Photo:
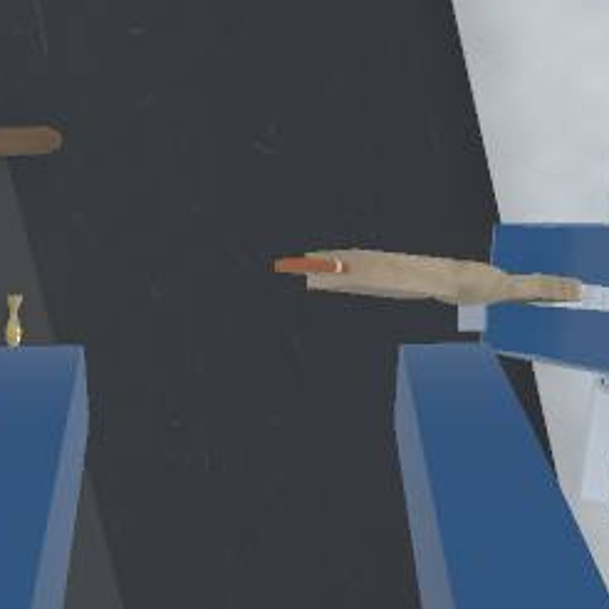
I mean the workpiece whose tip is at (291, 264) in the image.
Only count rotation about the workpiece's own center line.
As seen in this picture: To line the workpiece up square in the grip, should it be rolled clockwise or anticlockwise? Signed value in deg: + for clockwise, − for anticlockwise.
+8

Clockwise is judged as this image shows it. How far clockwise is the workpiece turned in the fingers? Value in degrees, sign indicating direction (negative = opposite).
-8
